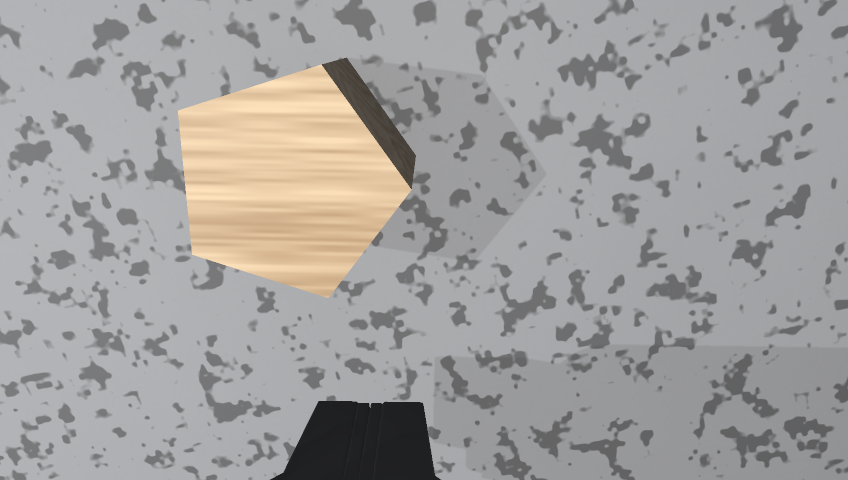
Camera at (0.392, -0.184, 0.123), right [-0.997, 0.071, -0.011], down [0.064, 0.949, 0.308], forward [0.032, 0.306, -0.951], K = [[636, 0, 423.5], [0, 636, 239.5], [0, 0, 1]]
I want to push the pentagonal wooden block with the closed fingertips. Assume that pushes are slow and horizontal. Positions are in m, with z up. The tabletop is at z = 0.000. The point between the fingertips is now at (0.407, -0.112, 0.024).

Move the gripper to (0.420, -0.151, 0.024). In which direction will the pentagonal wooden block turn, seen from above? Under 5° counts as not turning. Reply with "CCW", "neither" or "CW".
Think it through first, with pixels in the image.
The push goes from (371, 452) to (269, 255).
In the image, it goes mostly up.
The center of mass is at (304, 168). Projected to the push's height, it's at (292, 180).
The push's line passes left of the center of mass.
Pushing up, left of the center of mass, turns it clockwise.
Answer: CW
